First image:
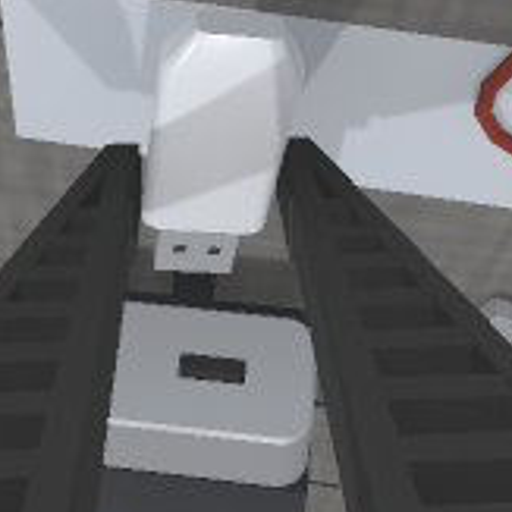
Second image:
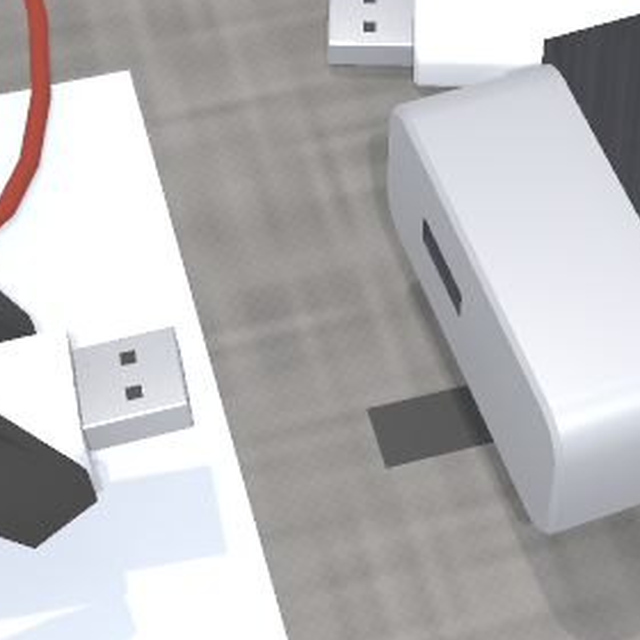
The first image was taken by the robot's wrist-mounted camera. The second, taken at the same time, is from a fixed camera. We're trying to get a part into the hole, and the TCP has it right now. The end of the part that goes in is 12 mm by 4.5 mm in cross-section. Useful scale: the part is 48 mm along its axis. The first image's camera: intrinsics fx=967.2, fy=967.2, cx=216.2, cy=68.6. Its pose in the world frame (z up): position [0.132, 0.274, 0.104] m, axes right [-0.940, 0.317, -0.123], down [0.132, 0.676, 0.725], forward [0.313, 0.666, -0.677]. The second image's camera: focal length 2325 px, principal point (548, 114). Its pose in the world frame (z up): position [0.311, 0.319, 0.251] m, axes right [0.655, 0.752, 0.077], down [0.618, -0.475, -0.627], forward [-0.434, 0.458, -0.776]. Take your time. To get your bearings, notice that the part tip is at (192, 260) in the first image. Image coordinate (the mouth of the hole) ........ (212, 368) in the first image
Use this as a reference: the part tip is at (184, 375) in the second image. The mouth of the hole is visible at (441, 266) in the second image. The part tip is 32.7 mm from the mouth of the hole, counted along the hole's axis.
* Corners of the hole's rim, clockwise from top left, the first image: (180, 352), (247, 360), (244, 384), (176, 377)
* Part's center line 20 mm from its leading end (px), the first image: (209, 175)
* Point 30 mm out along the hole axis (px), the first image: (209, 281)
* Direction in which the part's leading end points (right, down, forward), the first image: [-0.14, 0.74, 0.66]
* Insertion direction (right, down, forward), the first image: [0.01, 0.68, 0.73]
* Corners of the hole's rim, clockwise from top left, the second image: (423, 215), (461, 295), (459, 318), (422, 238)
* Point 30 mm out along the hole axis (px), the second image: (197, 339)
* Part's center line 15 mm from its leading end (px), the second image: (53, 407)
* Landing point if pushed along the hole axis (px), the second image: (450, 294)
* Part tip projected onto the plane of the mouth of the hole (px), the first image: (197, 357)
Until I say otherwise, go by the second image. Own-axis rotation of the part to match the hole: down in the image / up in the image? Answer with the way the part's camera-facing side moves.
Down
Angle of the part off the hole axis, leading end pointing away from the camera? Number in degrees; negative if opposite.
-10
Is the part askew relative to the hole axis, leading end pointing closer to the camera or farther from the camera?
Closer
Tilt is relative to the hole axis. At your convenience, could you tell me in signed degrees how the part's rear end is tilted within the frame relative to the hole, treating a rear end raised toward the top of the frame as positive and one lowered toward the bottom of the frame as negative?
+3°
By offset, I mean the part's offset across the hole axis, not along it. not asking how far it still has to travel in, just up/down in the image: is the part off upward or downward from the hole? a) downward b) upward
a
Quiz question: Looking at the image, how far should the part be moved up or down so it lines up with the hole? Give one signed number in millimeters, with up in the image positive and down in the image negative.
+3 mm
